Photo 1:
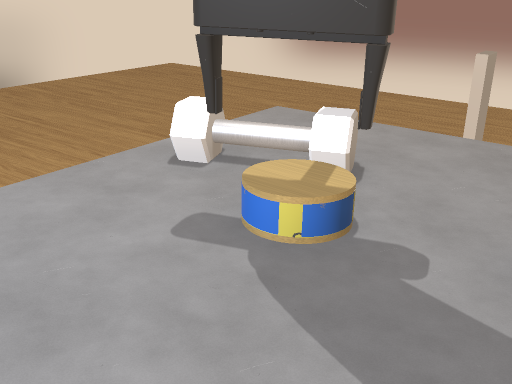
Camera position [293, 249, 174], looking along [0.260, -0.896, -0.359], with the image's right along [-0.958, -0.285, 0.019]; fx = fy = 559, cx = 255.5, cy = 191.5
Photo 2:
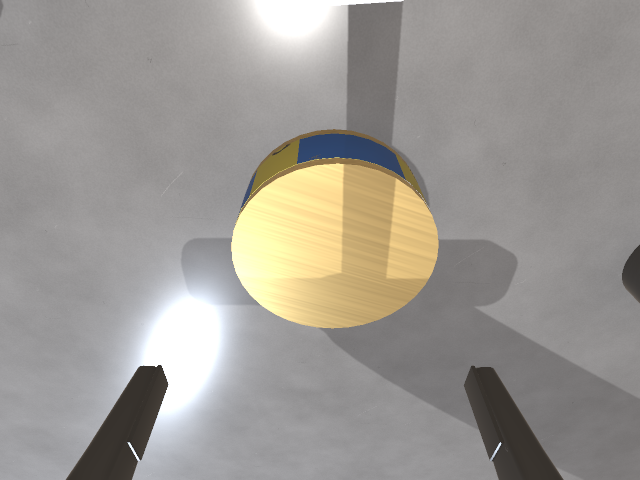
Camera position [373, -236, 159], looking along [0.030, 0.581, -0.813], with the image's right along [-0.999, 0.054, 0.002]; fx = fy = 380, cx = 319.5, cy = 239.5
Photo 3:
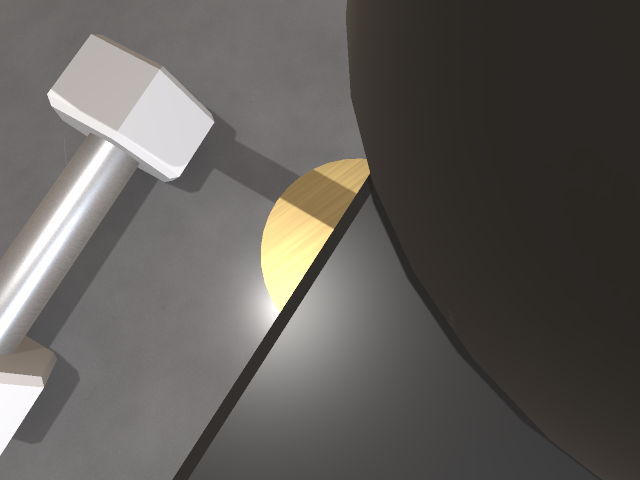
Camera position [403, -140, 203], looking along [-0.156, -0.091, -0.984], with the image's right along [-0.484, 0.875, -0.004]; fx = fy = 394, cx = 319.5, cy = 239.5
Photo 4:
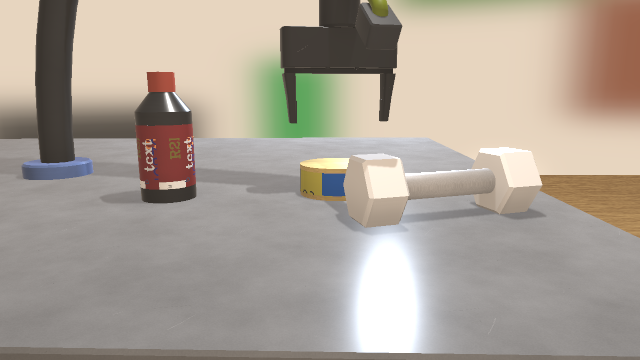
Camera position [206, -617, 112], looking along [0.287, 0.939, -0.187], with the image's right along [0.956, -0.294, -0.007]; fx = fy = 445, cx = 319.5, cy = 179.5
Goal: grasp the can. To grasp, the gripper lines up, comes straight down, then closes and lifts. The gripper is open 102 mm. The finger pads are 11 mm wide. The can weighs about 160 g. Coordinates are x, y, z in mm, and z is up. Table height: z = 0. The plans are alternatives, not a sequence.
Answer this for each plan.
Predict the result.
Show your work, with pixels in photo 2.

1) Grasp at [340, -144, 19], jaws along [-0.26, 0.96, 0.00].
Open fingertips: [381, 108] and [426, 300]
Their height above the table: 19 mm
Way in: clear.
The fingers overlap it by 16 mm from their tips.
They meet a corner or a slope.
That's too steep for friction to hold.
Answer: It slips out as the fingers close.

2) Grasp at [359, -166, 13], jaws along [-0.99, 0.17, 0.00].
Open fingertips: [240, 158] and [481, 184]
Their height above the table: 13 mm
Way in: clear.
The fingers overlap it by 22 mm from their tips.
They meet a corner or a slope.
That's too steep for friction to hold.
Answer: It slips out as the fingers close.

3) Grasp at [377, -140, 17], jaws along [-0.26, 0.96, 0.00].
Open fingertips: [280, 125] and [353, 307]
Their height above the table: 17 mm
Way in: clear.
The fingers overlap it by 18 mm from their tips.
Width at the pads: 84 mm
Once gripped, the pads press on it head-on.
Weight: about 160 g
Center of mass: [333, 234], 4 mm horizontally from the middle of where it's gripped
The pads can hold that.
Answer: It's held firmly, and lifts cleanly.
